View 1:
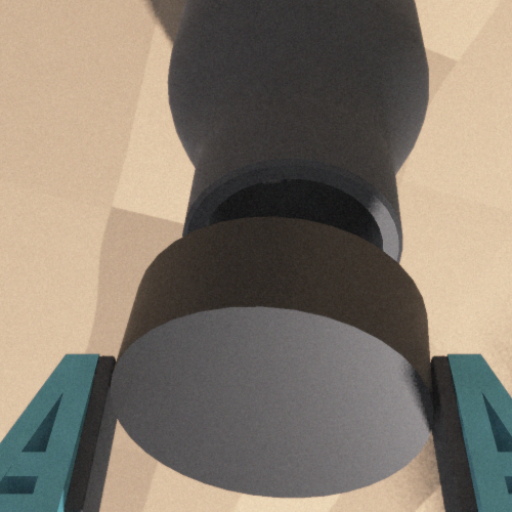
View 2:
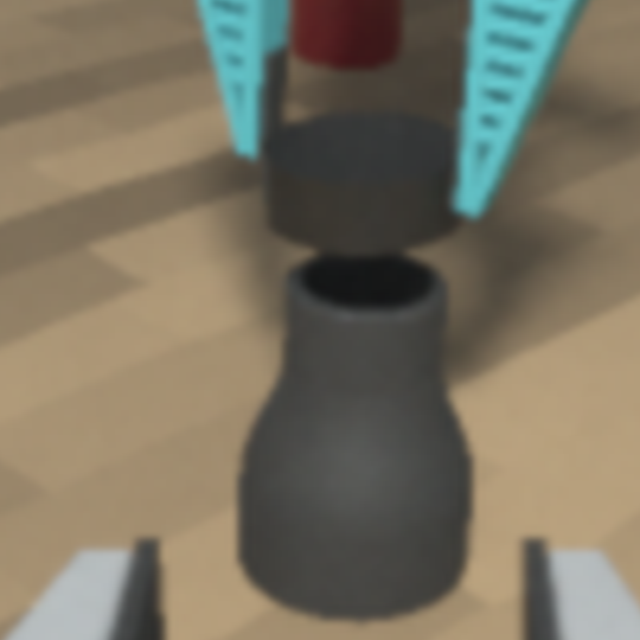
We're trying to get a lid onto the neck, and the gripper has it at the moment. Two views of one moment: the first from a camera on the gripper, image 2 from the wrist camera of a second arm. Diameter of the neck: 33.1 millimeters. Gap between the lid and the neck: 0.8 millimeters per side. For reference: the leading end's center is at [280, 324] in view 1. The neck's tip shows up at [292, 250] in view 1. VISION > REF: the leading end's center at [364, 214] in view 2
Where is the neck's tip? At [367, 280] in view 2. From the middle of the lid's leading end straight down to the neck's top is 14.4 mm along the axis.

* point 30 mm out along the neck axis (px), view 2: [374, 142]
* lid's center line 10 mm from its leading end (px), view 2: [363, 168]
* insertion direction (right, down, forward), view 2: [-0.06, 0.93, 0.37]
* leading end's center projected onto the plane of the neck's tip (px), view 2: [361, 280]
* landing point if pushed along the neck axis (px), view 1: [284, 252]

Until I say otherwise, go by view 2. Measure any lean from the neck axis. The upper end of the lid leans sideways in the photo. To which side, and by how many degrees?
Left, 3°

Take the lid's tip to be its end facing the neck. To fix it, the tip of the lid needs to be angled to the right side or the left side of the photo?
It needs to be angled to the left side.

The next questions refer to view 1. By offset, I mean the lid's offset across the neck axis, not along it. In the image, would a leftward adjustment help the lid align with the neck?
No

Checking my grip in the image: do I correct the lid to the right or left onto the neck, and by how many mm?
Right, 1.2 mm
